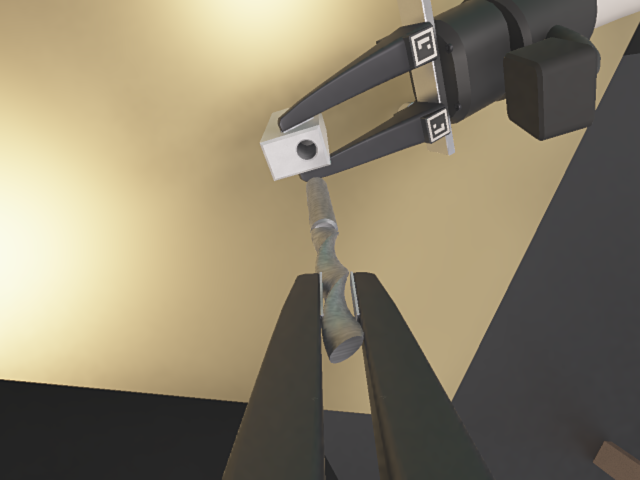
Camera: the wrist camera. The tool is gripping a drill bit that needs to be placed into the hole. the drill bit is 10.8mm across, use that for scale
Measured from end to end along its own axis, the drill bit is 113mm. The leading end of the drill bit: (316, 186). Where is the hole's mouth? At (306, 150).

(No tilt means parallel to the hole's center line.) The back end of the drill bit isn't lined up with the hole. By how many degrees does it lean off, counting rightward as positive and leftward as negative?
+3°
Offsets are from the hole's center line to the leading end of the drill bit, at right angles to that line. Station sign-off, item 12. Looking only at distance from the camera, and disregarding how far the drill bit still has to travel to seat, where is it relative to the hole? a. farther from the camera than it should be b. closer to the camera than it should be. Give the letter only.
a
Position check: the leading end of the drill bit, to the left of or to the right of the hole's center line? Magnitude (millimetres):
right, 5.3 mm
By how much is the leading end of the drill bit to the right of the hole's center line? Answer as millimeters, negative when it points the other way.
5.3
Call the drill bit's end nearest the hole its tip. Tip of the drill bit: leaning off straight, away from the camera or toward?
Away
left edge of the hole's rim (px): (296, 150)
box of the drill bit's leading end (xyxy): [307, 178, 324, 194]
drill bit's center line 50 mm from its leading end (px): (324, 231)
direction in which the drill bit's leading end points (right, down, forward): [-0.07, -0.47, 0.88]
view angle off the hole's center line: 17 deg
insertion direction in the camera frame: [-0.02, -0.51, 0.86]
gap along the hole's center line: 22.4 mm
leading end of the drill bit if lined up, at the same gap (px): (305, 164)
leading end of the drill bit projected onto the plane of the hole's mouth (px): (315, 171)
